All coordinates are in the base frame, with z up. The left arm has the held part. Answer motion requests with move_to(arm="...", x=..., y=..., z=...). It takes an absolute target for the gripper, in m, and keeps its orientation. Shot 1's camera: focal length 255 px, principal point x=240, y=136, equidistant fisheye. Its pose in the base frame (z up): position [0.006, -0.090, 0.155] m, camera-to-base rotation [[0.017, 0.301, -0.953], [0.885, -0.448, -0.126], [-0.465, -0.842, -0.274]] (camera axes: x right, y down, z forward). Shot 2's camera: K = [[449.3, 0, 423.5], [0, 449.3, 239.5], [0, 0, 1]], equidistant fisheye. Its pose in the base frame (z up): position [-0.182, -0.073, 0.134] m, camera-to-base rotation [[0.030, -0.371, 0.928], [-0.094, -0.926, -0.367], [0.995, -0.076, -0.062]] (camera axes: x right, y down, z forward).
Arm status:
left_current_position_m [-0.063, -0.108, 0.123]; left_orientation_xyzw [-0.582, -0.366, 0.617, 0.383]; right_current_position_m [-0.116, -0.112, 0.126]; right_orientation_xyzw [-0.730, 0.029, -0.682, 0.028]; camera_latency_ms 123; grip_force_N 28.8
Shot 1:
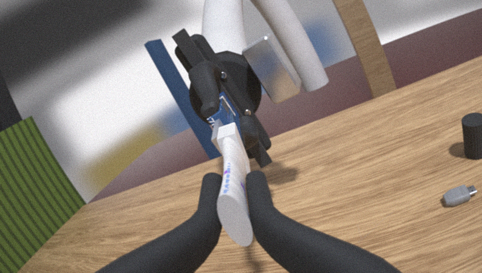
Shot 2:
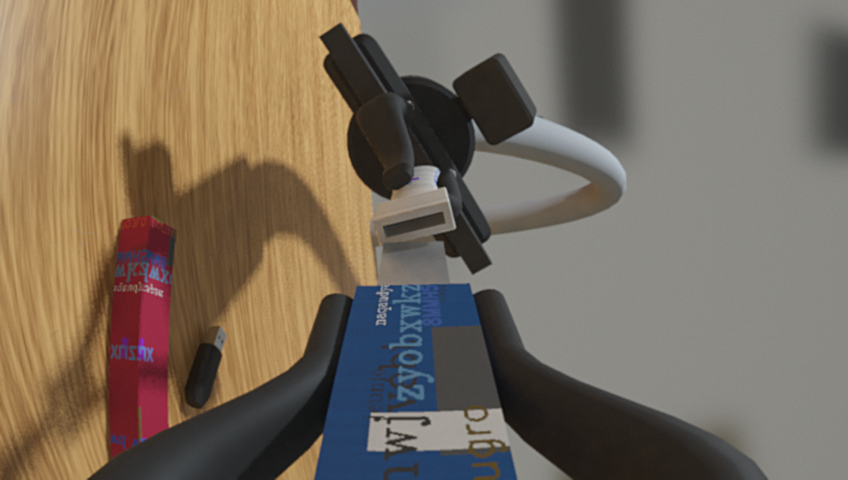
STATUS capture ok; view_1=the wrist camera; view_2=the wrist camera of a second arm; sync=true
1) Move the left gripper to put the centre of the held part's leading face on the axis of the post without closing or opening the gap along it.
move_to(arm="left", x=-0.063, y=-0.113, z=0.122)
